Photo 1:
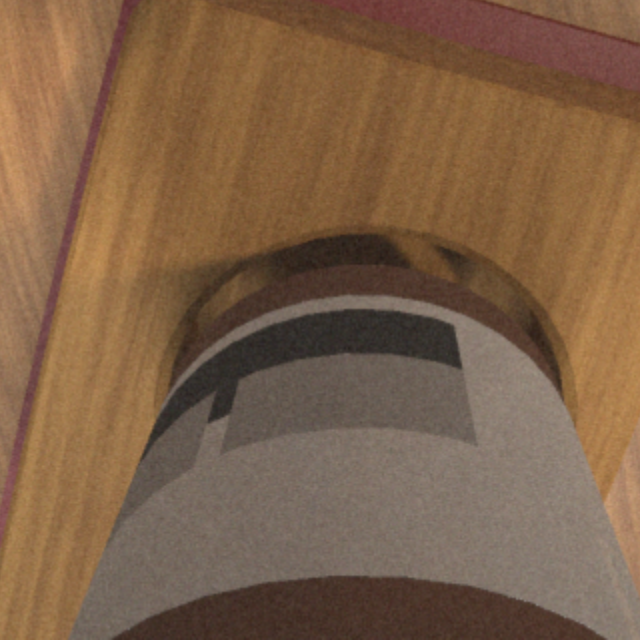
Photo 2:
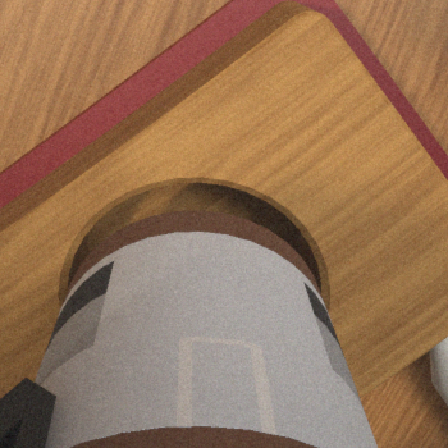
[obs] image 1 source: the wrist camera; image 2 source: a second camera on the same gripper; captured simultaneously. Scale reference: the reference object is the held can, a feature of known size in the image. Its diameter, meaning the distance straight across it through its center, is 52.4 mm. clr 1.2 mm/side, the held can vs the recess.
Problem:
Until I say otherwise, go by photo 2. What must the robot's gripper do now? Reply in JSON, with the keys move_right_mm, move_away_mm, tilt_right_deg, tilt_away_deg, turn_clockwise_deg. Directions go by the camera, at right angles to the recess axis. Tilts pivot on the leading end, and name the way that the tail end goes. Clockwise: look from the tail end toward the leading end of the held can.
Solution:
{"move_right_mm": 0.1, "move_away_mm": -0.7, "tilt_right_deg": 0, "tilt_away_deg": -1, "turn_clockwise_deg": 0}

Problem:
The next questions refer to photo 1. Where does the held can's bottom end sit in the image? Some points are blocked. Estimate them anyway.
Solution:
[363, 445]

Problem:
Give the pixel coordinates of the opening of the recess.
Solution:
[365, 423]

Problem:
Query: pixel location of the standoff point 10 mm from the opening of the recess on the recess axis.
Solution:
[366, 457]

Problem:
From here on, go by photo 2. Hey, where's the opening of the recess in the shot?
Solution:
[194, 304]

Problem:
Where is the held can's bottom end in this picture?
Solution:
[193, 324]

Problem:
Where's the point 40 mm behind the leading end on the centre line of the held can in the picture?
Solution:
[194, 442]

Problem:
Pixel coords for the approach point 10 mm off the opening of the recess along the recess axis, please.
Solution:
[194, 326]

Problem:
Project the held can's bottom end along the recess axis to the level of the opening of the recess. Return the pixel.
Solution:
[193, 307]

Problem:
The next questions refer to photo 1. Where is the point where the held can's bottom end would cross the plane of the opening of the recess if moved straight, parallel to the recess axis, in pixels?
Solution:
[363, 419]
